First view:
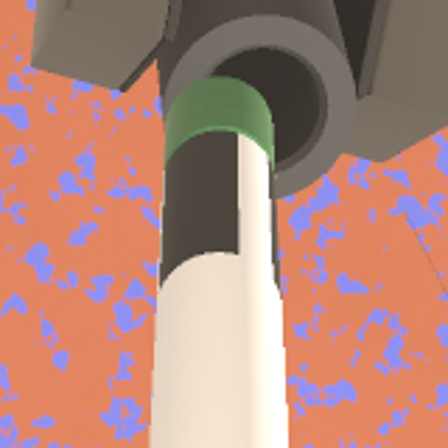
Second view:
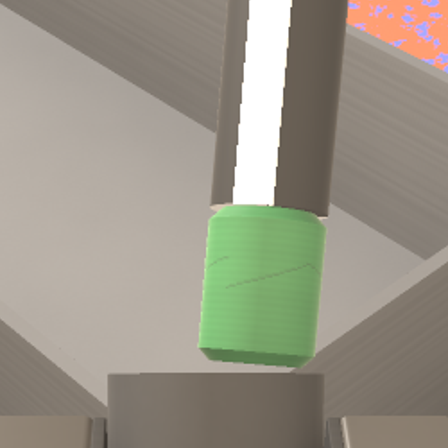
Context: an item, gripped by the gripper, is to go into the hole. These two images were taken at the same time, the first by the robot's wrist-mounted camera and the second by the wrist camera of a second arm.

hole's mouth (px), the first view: (259, 112)
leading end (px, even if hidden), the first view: (218, 125)
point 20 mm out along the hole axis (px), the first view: (279, 222)
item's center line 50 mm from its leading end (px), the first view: (218, 414)
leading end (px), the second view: (255, 364)
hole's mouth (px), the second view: (215, 374)
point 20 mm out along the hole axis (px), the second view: (216, 124)
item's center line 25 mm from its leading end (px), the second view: (283, 54)
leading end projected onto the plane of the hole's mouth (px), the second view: (255, 374)
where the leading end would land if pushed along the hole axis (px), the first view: (218, 120)

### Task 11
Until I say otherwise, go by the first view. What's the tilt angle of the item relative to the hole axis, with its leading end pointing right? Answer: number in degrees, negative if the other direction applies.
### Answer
3

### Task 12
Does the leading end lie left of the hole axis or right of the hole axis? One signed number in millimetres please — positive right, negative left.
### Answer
-3.8

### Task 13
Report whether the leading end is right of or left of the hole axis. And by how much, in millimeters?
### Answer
left, 3.8 mm

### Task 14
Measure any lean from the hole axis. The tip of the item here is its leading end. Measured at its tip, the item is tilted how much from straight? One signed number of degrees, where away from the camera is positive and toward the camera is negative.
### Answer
+4°

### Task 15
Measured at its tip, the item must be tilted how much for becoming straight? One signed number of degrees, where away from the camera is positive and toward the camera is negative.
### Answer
-4°

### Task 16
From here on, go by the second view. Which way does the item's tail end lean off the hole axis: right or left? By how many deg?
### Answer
right, 5°

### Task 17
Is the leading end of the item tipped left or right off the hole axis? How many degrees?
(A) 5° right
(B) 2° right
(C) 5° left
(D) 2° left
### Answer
C
